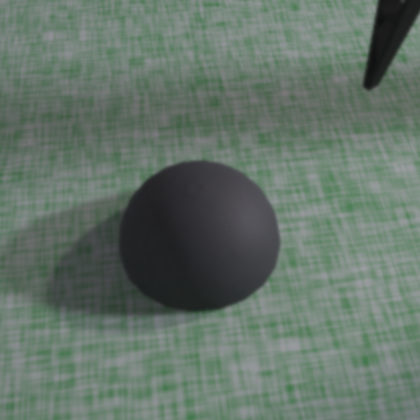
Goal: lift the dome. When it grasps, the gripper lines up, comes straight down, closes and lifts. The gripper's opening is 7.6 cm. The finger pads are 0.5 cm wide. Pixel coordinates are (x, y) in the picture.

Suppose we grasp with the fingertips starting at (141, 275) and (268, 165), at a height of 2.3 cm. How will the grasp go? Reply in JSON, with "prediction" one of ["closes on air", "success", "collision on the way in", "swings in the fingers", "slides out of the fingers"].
{"prediction": "slides out of the fingers"}
